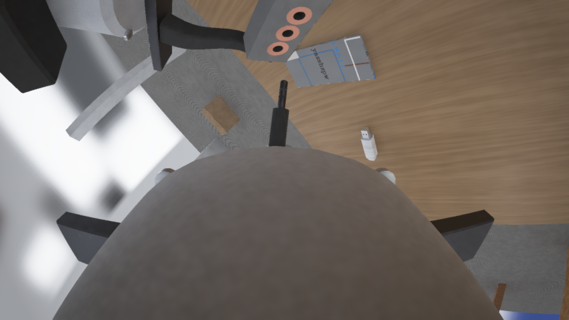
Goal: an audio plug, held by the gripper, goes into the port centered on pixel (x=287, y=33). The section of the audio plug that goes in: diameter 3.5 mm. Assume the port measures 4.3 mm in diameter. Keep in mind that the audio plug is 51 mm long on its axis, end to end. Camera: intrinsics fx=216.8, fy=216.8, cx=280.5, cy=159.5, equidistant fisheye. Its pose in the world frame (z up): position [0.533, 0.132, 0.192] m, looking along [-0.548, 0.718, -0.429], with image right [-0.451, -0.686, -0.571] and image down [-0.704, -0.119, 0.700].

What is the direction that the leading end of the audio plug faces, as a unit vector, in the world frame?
[0.65, 0.04, -0.76]
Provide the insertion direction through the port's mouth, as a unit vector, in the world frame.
[0.69, 0.35, -0.63]
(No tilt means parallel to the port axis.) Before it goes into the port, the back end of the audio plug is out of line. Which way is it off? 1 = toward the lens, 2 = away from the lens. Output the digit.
2
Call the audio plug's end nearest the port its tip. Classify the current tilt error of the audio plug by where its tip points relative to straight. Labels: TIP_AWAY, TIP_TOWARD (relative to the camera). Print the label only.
TIP_TOWARD
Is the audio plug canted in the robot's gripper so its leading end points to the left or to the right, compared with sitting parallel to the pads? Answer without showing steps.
Right
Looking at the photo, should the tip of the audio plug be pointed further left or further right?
It should be pointed further left.
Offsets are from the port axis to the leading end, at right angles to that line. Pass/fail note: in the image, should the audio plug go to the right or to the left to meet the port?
To the right
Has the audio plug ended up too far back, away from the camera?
Yes
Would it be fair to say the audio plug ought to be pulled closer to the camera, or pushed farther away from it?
pulled
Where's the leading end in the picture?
(284, 80)
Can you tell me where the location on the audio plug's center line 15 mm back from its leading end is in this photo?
(280, 111)
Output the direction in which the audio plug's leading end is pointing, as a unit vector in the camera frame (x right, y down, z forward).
[0.11, -0.99, 0.00]
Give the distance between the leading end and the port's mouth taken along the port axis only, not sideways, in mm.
5
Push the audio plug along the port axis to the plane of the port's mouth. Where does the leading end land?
(282, 71)
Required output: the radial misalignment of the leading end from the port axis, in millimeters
27
